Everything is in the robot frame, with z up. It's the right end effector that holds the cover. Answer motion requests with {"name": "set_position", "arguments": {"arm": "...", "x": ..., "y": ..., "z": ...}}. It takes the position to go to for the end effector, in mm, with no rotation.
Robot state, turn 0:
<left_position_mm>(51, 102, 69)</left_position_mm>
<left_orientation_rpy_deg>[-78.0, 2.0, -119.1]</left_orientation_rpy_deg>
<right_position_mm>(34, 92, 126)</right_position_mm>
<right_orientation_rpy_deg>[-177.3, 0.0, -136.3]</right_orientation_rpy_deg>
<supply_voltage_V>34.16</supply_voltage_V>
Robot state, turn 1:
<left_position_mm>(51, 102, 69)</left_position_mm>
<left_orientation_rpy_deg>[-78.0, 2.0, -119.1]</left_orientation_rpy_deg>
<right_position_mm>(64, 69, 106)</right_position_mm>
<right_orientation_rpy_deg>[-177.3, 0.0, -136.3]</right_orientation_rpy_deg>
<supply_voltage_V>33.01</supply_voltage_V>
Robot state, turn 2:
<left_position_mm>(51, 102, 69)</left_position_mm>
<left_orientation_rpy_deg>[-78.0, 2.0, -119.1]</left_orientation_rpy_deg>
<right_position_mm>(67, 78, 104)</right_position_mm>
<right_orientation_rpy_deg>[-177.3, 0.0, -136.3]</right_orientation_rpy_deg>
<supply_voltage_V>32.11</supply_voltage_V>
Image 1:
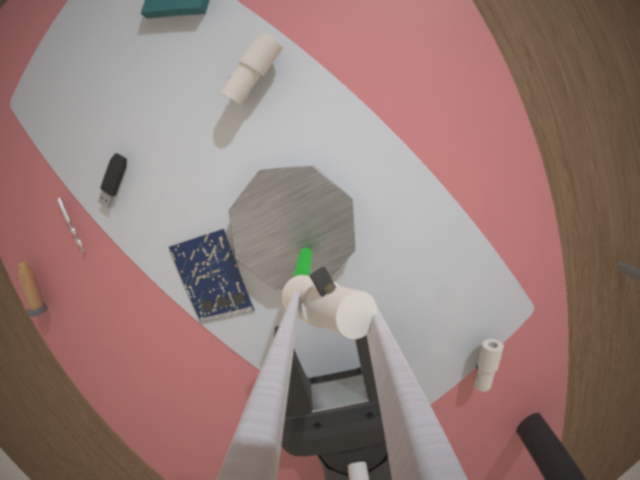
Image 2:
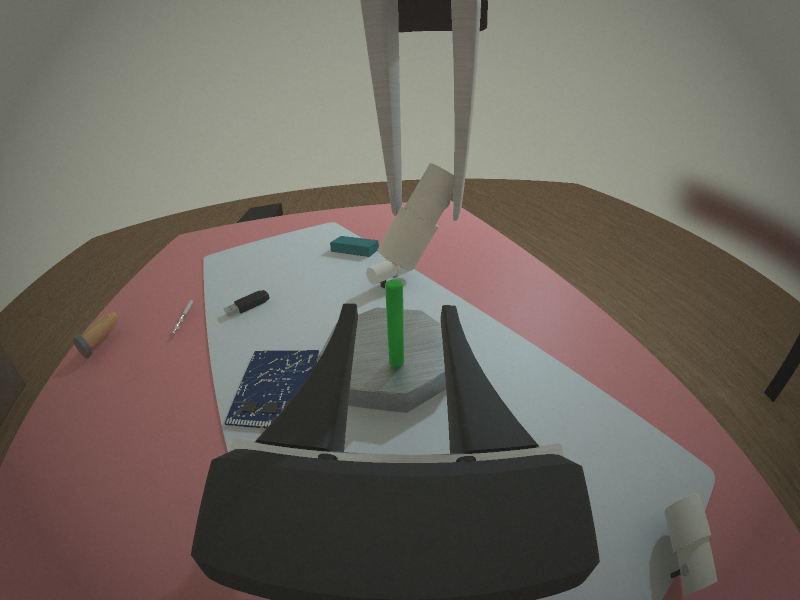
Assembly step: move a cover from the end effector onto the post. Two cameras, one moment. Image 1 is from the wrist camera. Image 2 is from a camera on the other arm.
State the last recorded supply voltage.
32.11 V

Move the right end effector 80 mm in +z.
{"name": "set_position", "arguments": {"arm": "right", "x": 67, "y": 78, "z": 184}}
